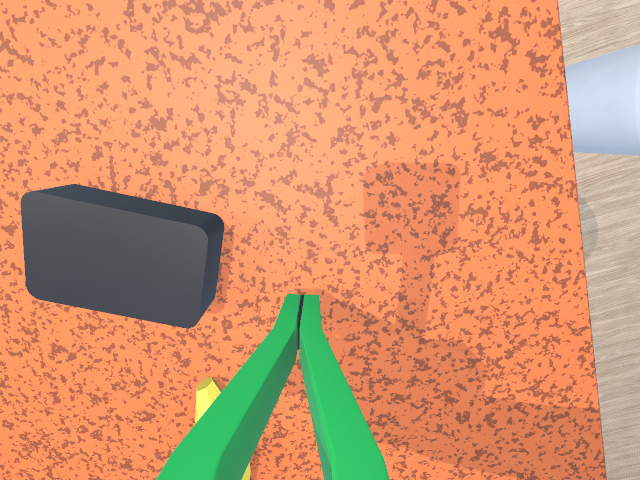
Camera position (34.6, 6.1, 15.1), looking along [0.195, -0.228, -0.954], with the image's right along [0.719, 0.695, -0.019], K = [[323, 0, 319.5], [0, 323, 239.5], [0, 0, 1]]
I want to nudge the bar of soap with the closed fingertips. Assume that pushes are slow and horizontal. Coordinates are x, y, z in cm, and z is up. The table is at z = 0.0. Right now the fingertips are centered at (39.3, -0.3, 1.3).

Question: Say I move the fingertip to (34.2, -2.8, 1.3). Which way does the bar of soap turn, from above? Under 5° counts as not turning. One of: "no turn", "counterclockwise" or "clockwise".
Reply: no turn
